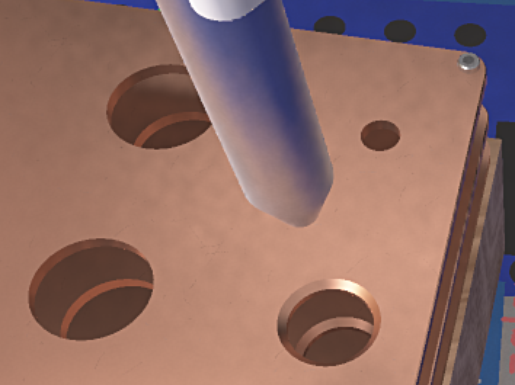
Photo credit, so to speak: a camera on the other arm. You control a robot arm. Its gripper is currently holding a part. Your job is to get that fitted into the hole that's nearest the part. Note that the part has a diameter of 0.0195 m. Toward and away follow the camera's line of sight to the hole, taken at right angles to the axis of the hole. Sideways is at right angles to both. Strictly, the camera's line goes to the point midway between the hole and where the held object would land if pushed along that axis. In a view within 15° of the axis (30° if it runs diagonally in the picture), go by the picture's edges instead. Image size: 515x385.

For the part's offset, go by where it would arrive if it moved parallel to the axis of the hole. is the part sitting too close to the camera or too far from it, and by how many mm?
too far from the camera, 5.1 mm
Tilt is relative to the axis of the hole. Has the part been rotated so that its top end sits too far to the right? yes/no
no
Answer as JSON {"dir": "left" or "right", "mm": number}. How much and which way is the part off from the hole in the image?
{"dir": "right", "mm": 2.0}
